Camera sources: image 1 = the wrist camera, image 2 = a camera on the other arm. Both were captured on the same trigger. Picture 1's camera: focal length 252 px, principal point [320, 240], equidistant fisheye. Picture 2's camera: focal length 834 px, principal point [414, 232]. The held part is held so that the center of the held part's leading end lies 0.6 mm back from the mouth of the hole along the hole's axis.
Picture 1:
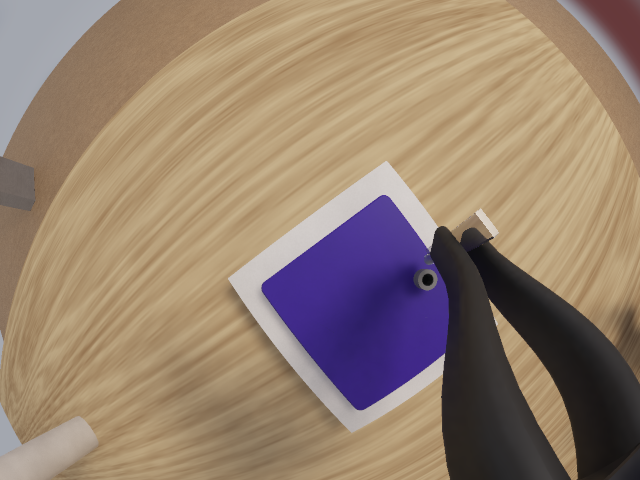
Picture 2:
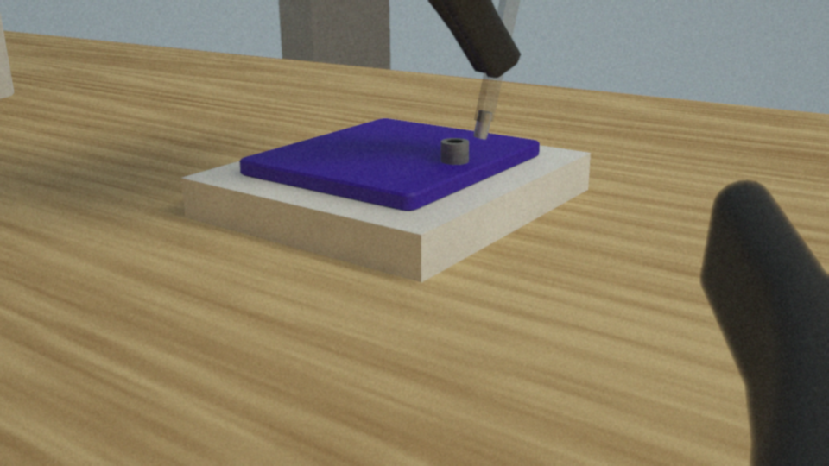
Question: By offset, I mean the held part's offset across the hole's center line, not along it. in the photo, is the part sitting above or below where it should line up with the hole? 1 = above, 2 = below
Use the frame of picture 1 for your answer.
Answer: 1
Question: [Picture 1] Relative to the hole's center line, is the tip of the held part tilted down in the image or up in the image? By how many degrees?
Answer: 12° down
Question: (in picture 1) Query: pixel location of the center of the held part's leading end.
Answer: [428, 259]
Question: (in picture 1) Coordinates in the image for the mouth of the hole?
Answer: [427, 279]
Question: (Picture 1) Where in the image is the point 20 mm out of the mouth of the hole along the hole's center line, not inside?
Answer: [446, 283]
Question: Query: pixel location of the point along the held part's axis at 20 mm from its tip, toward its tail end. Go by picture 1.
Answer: [447, 248]
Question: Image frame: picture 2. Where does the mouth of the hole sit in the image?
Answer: [455, 141]
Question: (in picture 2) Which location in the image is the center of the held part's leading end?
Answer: [479, 137]
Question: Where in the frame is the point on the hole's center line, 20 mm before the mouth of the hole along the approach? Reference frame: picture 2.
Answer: [455, 81]
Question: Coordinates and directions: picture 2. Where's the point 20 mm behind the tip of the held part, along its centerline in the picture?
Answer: [492, 79]
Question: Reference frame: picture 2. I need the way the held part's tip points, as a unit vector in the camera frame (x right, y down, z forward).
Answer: [-0.19, 0.94, 0.30]
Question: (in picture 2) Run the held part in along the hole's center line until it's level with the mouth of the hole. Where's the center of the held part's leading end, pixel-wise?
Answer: [479, 139]
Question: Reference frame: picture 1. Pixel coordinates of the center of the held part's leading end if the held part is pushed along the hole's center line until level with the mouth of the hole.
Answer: [428, 259]
